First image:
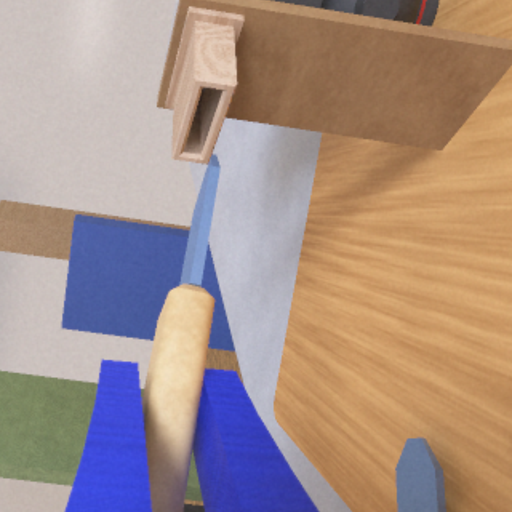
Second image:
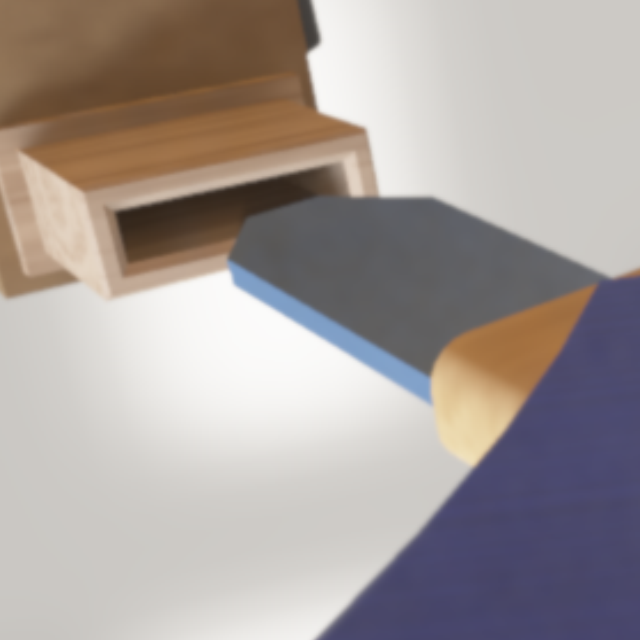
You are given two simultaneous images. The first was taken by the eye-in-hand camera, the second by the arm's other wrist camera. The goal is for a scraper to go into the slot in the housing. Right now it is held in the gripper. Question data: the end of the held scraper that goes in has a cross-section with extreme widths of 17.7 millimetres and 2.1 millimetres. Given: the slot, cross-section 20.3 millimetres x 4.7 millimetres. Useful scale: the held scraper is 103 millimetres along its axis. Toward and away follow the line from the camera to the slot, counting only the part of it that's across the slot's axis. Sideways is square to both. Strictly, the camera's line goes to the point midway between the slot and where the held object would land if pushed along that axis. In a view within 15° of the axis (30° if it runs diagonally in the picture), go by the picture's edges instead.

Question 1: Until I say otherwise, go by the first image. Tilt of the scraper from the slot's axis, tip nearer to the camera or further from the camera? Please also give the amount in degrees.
nearer, 6°
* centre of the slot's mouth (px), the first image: (201, 125)
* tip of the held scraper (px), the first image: (211, 163)
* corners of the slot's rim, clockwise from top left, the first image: (202, 89), (223, 92), (201, 157), (183, 154)
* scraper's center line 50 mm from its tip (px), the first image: (174, 368)
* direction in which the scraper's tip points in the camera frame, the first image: [0.22, -0.87, 0.45]
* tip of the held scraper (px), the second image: (285, 213)
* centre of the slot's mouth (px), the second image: (242, 212)
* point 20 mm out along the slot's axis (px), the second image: (324, 256)
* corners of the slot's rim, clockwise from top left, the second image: (116, 212), (347, 161), (357, 213), (130, 266)
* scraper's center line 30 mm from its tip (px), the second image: (496, 322)
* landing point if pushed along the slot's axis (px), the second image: (237, 188)
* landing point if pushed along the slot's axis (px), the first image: (210, 127)
